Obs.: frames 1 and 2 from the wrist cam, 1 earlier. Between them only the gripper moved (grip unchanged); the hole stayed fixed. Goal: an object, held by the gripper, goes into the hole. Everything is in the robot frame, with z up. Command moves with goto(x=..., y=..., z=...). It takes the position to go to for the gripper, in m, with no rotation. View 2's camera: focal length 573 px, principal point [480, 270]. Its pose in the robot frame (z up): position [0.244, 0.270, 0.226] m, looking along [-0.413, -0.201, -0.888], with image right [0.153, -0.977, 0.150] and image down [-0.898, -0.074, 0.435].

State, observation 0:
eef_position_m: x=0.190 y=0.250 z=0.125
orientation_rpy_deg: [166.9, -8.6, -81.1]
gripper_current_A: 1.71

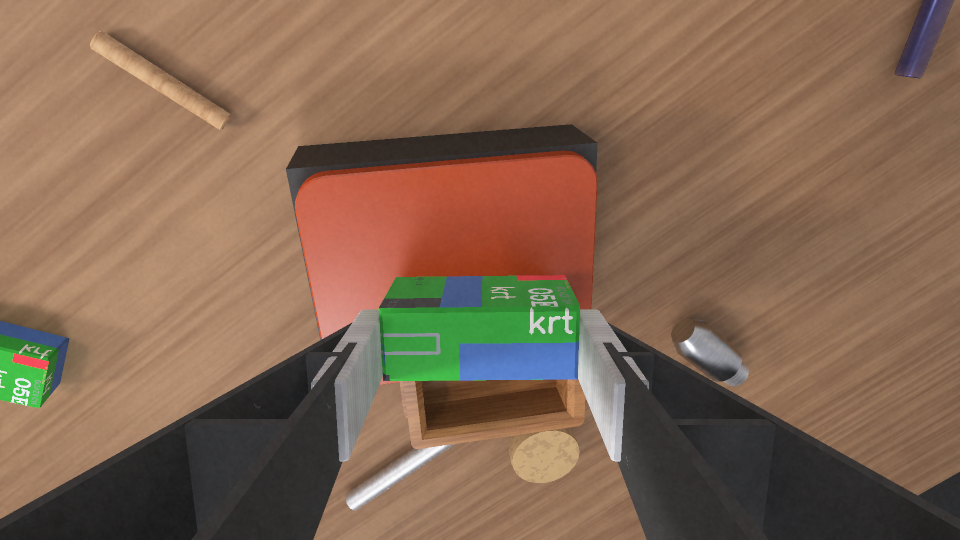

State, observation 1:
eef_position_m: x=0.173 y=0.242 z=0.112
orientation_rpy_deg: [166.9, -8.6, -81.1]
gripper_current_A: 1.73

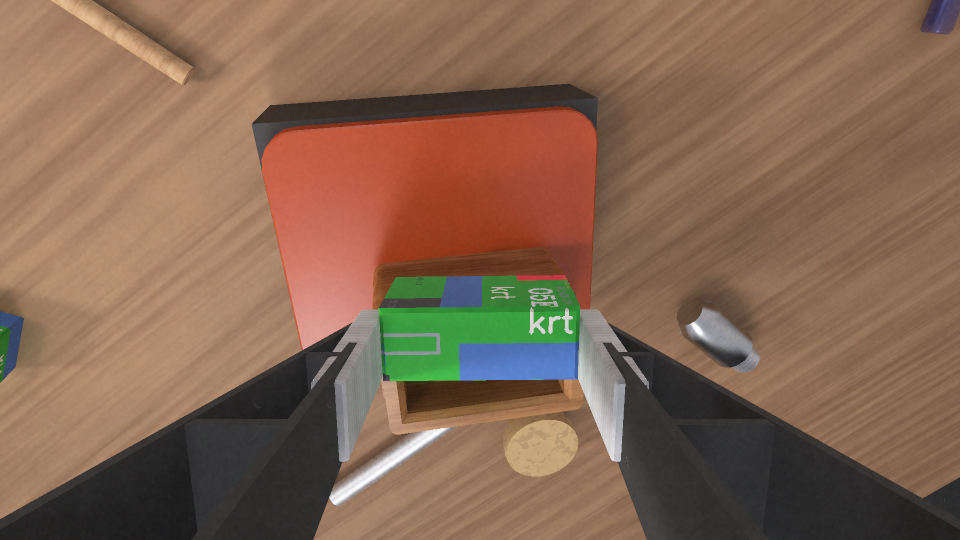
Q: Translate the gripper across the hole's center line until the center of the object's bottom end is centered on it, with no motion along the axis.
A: goto(x=0.146, y=0.235, z=0.112)
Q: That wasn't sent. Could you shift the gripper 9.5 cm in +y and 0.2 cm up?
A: goto(x=0.173, y=0.337, z=0.114)
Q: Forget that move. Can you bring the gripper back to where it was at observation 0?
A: goto(x=0.190, y=0.250, z=0.125)
